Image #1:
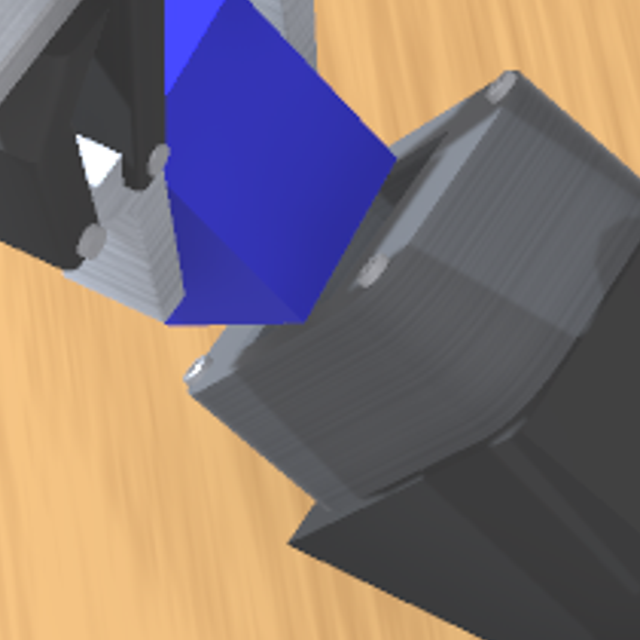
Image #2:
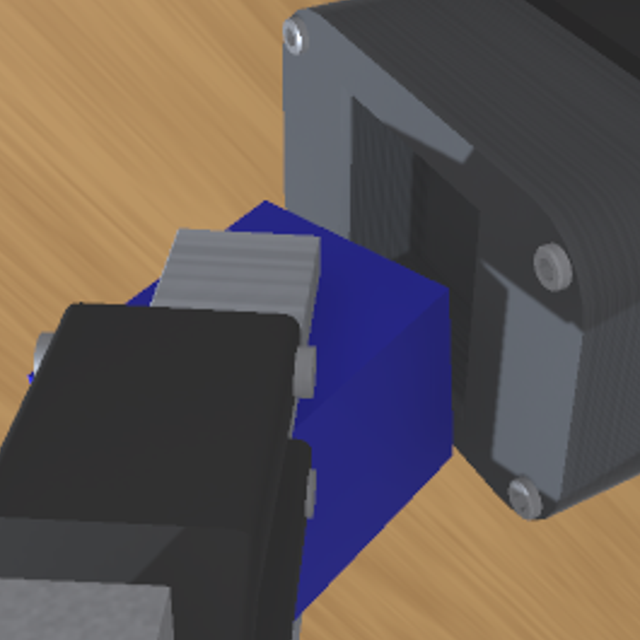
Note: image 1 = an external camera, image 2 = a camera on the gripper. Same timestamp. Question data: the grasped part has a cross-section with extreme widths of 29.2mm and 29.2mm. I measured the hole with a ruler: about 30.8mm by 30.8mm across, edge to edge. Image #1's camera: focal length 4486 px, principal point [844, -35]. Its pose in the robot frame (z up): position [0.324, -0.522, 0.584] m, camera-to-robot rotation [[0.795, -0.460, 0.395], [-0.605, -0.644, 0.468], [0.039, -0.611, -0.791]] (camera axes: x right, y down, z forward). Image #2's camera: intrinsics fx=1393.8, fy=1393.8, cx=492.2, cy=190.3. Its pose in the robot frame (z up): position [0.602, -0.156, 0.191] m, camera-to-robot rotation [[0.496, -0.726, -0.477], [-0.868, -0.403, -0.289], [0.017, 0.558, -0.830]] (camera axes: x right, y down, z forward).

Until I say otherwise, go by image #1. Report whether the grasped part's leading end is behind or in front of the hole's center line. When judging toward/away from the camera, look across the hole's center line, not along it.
In front

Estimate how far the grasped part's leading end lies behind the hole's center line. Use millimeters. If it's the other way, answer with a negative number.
-6.3

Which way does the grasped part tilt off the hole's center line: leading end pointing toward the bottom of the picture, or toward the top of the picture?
Down

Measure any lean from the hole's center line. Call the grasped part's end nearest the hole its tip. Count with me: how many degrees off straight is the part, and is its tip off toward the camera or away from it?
21 degrees, away from the camera.
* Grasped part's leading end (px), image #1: [282, 242]
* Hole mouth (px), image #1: [342, 241]
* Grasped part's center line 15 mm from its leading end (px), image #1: [217, 176]
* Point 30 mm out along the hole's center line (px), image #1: [184, 106]
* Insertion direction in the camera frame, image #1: [0.72, 0.65, 0.22]
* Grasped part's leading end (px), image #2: [360, 329]
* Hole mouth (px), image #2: [401, 251]
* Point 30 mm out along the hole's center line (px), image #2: [185, 323]
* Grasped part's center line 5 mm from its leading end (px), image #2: [335, 351]
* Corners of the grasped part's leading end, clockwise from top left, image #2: [265, 199], [449, 288], [453, 455], [286, 363]
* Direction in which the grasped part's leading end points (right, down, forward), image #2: [0.58, -0.50, 0.64]
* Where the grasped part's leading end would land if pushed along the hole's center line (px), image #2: [411, 311]
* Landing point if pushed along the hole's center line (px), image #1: [322, 276]

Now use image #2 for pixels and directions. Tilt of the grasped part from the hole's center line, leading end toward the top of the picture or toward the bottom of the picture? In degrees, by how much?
18 deg up

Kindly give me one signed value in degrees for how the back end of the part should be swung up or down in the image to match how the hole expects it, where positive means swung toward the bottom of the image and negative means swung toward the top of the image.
-18°

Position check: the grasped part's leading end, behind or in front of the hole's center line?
Behind

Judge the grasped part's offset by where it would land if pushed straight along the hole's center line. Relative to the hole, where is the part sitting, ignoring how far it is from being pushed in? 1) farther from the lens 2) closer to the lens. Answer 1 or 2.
1
